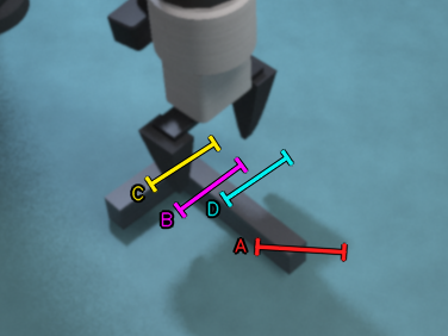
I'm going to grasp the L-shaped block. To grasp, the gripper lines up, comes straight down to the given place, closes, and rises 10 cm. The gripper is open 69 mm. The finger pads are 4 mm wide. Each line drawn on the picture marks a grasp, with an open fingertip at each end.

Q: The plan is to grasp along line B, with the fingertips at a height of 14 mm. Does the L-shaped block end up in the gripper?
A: Yes
